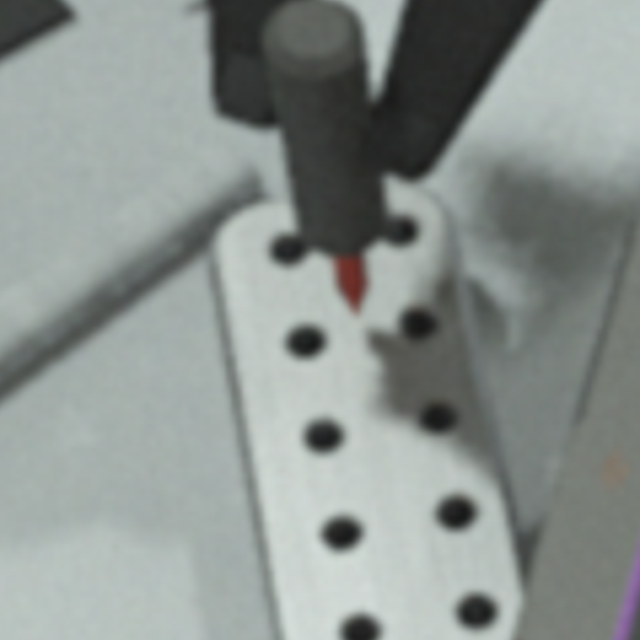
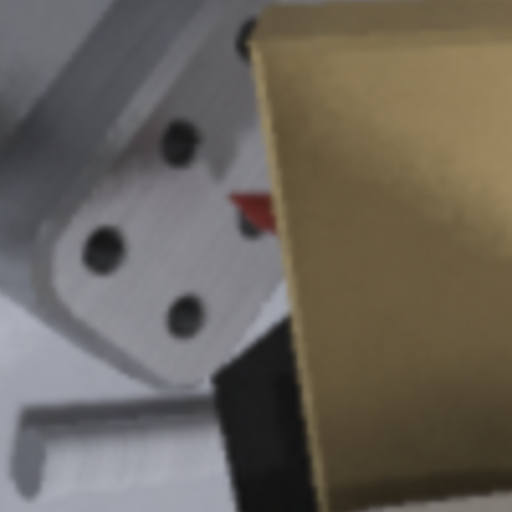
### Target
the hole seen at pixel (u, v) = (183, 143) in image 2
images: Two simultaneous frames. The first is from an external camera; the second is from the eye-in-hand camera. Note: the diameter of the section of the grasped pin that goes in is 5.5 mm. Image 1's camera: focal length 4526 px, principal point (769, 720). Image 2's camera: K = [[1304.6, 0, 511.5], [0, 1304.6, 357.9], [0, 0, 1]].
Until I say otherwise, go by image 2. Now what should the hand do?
Move the grasped pin 4.3 mm toward the top of the picture and 8.2 mm to the near side. Then slide it straight in.
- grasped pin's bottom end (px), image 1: (357, 314)
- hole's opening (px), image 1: (418, 322)
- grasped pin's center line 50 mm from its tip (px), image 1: (327, 120)
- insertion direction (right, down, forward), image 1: [0.00, 0.48, 0.88]
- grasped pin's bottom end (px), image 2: (230, 196)
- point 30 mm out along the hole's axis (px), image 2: (336, 200)
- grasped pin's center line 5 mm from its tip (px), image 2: (253, 205)
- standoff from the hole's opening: 2.8 mm
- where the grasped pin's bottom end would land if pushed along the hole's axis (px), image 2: (217, 191)
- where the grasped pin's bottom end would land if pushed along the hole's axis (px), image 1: (358, 324)
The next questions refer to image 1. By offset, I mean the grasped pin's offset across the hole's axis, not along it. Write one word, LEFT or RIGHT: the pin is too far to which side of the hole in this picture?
LEFT
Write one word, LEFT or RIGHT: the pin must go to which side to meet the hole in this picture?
RIGHT
